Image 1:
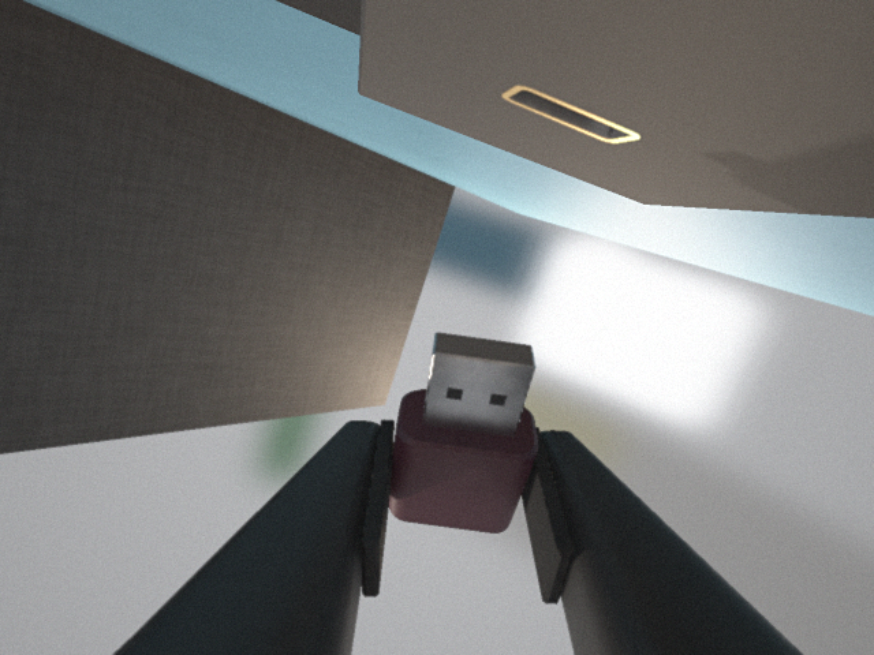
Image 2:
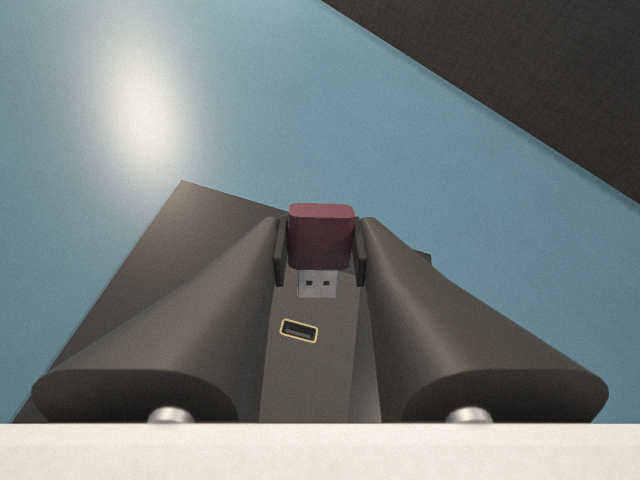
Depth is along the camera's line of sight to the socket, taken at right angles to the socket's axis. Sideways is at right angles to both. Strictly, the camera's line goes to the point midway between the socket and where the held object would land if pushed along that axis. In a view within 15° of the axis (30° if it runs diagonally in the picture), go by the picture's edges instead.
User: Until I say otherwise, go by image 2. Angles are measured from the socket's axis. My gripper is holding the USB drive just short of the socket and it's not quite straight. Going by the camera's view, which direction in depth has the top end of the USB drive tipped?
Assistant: Away from the camera

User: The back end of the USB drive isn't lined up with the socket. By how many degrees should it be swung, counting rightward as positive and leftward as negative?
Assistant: +17.4°

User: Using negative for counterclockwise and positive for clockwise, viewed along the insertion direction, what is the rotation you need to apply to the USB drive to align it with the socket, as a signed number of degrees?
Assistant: +9.3°

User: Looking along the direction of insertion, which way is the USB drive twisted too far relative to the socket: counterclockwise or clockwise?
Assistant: counterclockwise

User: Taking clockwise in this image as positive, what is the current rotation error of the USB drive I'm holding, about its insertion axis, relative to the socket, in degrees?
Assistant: -9.3°
